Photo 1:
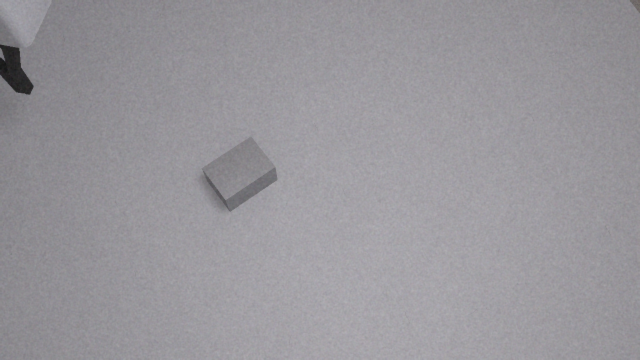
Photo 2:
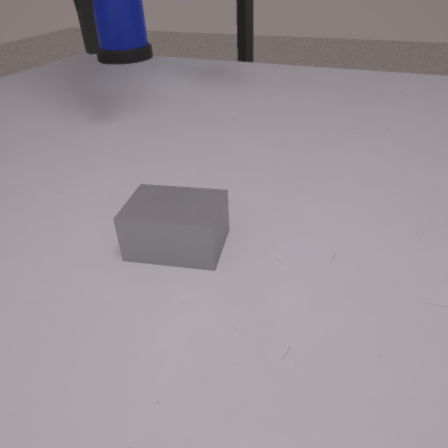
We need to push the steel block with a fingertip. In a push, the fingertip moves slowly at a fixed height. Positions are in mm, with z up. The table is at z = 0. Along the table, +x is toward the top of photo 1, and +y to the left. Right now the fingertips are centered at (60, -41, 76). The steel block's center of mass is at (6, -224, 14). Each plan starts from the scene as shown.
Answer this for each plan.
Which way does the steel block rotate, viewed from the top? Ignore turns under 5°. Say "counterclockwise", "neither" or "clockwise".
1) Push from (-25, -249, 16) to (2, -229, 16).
neither
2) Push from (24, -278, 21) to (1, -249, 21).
clockwise
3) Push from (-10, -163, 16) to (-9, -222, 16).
counterclockwise
